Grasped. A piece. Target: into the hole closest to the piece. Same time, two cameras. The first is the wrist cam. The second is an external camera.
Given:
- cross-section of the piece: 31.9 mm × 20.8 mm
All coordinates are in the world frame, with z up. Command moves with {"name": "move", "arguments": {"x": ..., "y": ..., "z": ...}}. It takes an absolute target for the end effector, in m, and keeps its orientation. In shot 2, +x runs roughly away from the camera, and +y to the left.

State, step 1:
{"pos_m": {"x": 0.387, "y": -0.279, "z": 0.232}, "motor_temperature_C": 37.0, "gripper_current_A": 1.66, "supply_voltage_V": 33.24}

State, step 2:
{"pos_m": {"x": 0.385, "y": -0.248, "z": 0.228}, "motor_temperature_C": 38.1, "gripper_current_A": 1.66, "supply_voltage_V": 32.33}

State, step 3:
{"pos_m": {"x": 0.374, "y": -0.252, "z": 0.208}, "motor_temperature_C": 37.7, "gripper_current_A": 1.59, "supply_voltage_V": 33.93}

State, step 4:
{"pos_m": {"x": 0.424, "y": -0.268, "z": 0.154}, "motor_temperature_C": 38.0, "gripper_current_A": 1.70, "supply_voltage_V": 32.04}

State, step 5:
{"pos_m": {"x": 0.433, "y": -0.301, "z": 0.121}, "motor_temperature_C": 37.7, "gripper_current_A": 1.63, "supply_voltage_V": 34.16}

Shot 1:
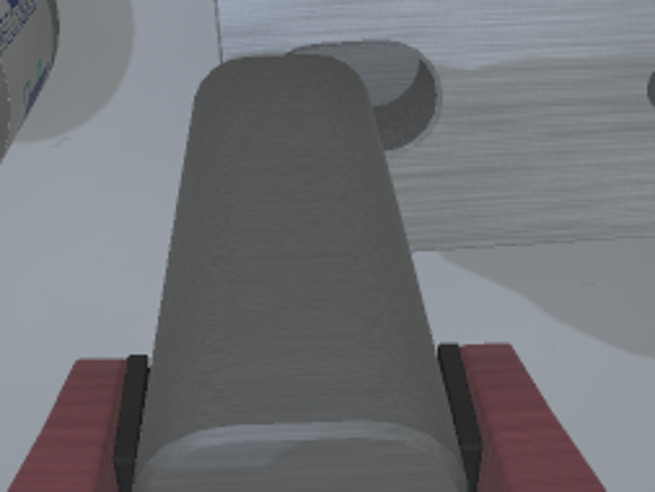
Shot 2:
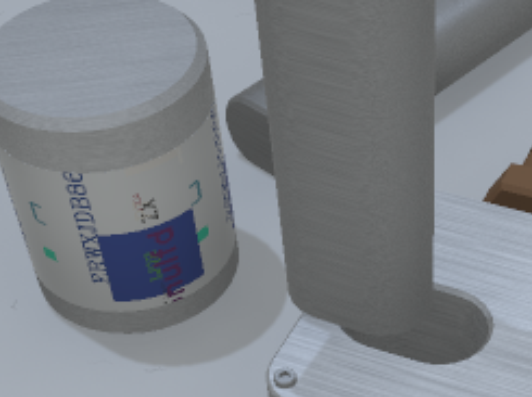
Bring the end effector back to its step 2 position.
{"name": "move", "arguments": {"x": 0.385, "y": -0.248, "z": 0.228}}

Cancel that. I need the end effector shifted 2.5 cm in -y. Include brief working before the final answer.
Now at {"x": 0.433, "y": -0.301, "z": 0.121}
Move by {"x": 0.000, "y": -0.025, "z": 0.000}
x: 0.433 + 0.000 = 0.433
y: -0.301 - 0.025 = -0.326
z: 0.121 + 0.000 = 0.121
Answer: {"name": "move", "arguments": {"x": 0.433, "y": -0.326, "z": 0.121}}

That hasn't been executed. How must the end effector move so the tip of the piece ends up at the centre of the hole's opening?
{"name": "move", "arguments": {"x": 0.429, "y": -0.313, "z": 0.120}}
